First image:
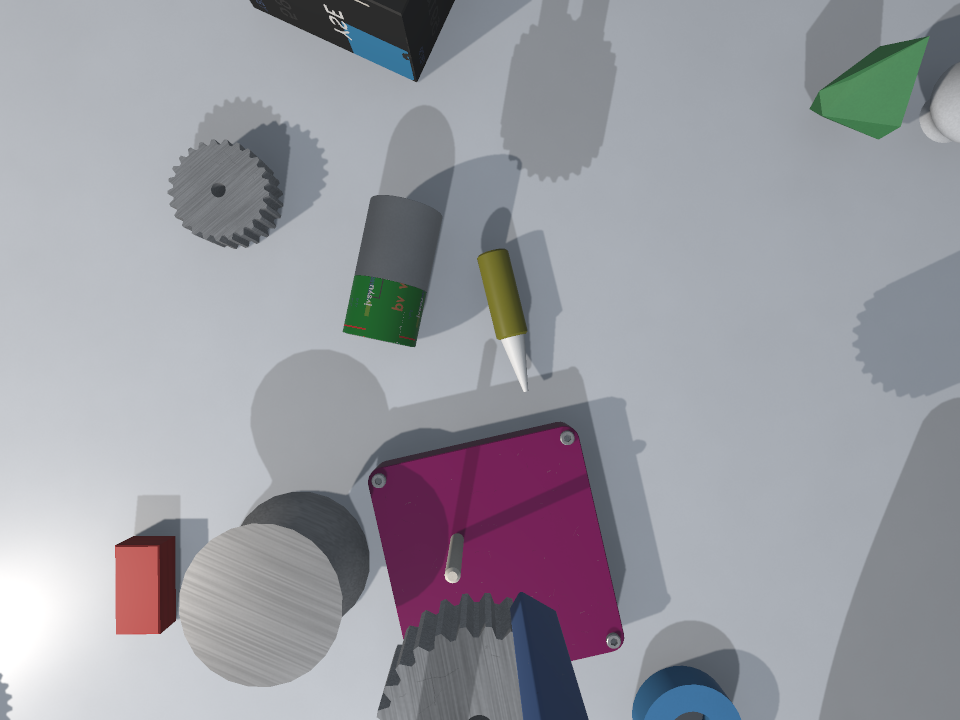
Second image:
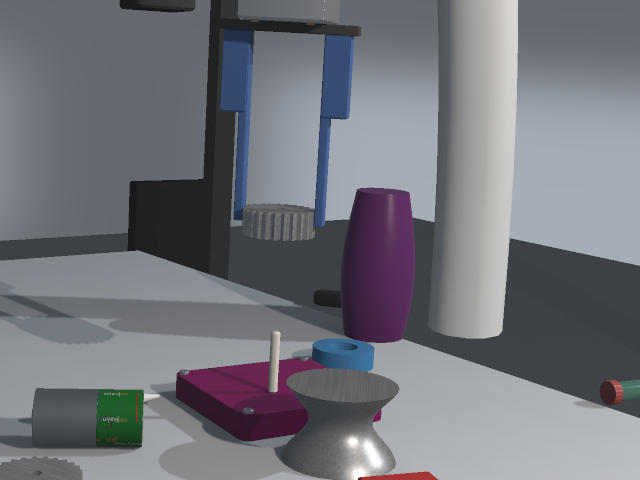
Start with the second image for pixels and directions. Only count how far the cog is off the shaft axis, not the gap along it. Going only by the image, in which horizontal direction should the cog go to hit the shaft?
Rightward
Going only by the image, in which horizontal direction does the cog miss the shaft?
Leftward
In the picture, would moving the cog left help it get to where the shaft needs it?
No
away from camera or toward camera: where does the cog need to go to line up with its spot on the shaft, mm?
toward camera, 10.2 mm
